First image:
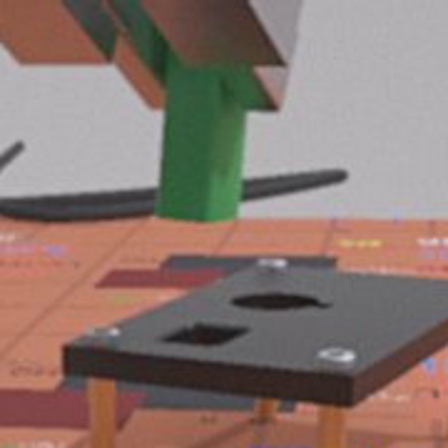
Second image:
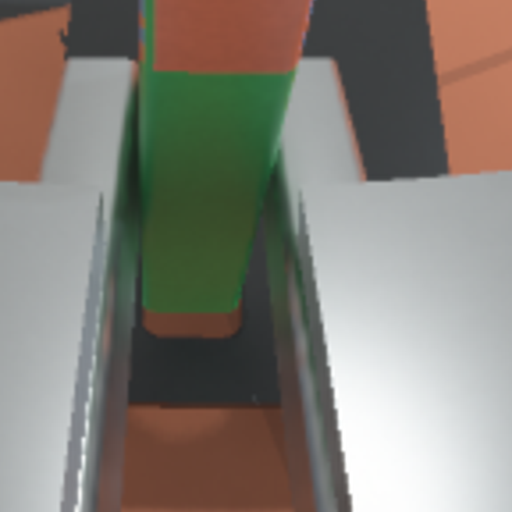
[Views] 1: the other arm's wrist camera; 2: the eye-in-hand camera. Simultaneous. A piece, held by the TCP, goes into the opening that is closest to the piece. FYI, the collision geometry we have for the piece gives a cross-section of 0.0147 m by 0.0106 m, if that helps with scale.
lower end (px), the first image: [197, 218]
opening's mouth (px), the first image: [203, 334]
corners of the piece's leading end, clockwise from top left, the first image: [152, 218], [187, 212], [240, 218], [207, 224]
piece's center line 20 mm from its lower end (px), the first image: [207, 98]
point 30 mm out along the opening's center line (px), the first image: [205, 164]
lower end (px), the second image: [189, 254]
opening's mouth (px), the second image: [192, 277]
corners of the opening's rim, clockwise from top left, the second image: [146, 218], [240, 220], [241, 336], [141, 334]
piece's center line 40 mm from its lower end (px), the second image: [207, 82]
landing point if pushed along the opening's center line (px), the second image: [191, 298]
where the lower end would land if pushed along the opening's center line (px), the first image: [195, 337]
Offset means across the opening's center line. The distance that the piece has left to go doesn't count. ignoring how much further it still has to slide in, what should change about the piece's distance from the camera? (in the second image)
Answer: make it farther
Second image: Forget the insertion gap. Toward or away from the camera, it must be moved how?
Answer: Away from the camera
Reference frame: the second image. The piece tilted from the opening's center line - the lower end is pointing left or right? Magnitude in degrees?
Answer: left, 3.1°
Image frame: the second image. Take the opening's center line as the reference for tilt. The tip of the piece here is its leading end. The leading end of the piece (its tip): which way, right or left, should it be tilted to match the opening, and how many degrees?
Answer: Right, 3.1°
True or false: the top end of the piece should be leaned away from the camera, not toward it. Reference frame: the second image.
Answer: False
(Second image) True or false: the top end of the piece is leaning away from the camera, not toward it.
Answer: True
